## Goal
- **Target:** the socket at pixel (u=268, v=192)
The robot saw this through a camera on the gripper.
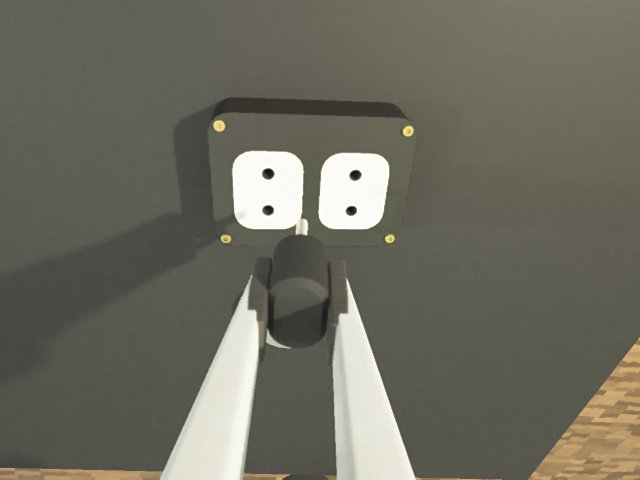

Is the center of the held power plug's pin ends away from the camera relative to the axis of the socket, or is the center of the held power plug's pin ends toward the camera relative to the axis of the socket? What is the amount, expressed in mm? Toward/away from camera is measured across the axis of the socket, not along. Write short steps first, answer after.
Leading end at [301, 242], socket at [268, 192]
Gap along the axis ≈ 31.1 mm
Pushed straight in, it lands at [297, 206]
Its miss has a component of 15.6 px away from the camera
Scale that way ≈ 1.87 px/mm
Offset = 15.6 / 1.87 = 8.3 mm
=> 8.3 mm away
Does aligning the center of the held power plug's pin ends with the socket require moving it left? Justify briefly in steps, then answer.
Leading end at [301, 242], socket at [268, 192]
Gap along the axis ≈ 31.1 mm
Pushed straight in, it lands at [297, 206]
Its miss has a component of 28.2 px right
Scale that way ≈ 2.11 px/mm
Offset = 28.2 / 2.11 = 13.4 mm
=> Yes
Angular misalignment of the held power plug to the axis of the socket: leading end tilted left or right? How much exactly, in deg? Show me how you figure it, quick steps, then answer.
Leading end at [301, 242]
30 mm back along its center line: [299, 286]
If it were straight, that would be at [306, 286]
The difference has a component of 7.0 px left
At about 2.72 px/mm, that's 7.0 / 2.72 = 2.6 mm
Its back end leans asin(2.6 / 30) = 5° that way, so its leading end points right
=> 5° right
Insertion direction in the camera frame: [-0.10, -0.54, 0.84]
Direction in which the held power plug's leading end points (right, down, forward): [-0.01, -0.54, 0.84]
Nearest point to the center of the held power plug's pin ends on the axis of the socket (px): [268, 227]
